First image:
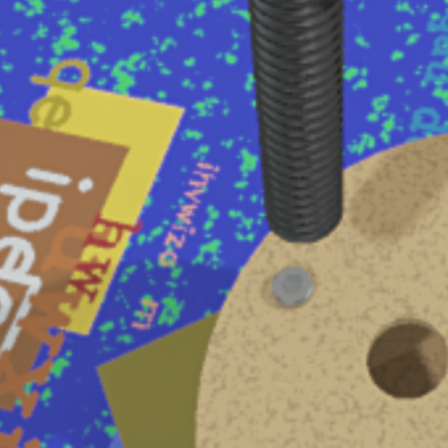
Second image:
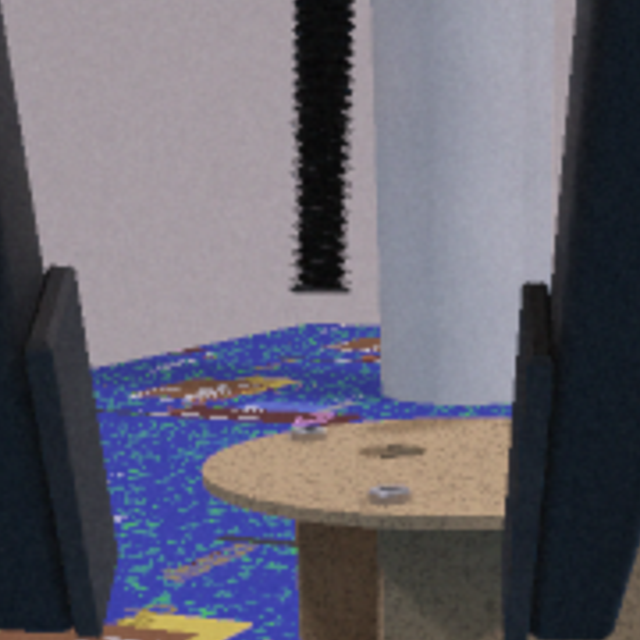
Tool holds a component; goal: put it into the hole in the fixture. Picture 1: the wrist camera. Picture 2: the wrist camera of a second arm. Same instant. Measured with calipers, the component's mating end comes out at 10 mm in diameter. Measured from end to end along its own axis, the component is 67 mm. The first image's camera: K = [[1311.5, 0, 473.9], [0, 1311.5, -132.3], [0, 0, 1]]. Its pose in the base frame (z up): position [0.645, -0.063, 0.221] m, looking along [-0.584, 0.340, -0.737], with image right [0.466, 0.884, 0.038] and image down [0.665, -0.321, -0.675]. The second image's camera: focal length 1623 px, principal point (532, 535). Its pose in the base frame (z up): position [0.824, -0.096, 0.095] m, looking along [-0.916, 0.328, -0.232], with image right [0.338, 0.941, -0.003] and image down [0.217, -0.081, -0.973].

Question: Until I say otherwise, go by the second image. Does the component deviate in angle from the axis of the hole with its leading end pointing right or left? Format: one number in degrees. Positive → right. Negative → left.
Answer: -3
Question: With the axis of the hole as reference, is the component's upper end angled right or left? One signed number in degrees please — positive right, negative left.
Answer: 3
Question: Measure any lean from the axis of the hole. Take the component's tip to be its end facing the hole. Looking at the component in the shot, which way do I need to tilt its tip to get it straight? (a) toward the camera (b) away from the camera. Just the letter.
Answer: b
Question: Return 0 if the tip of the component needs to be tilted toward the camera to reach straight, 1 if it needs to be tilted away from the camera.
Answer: 1
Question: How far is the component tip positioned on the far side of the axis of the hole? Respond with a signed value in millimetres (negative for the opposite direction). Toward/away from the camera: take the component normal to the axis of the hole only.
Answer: 11
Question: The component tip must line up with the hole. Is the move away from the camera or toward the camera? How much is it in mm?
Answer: Toward, 11 mm
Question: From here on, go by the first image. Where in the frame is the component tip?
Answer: (304, 210)
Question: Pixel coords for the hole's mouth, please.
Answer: (407, 357)
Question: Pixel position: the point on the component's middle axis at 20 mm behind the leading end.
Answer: (300, 114)
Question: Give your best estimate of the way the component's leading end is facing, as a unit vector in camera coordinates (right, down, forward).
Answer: [-0.07, 0.72, 0.69]
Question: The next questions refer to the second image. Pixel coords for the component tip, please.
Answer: (320, 292)
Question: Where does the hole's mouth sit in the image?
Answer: (392, 451)
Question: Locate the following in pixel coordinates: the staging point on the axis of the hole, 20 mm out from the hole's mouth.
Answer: (389, 322)
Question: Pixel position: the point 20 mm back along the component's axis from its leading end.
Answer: (322, 163)
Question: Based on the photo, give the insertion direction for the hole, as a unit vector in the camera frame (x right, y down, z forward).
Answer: [0.00, 0.97, 0.23]
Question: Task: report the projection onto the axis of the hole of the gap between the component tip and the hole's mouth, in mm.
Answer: 24 mm
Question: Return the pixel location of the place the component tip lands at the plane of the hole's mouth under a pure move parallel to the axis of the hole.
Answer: (325, 440)
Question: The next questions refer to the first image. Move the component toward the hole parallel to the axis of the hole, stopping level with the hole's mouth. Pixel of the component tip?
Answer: (314, 294)
